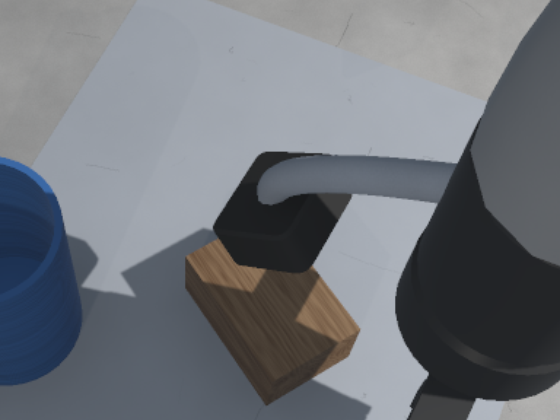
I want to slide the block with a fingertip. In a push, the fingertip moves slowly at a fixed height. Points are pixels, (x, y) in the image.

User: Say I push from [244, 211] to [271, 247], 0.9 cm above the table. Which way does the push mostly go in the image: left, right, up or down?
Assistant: down

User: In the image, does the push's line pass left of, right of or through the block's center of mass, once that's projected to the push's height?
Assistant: Right of it

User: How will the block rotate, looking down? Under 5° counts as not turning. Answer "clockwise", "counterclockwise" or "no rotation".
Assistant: clockwise
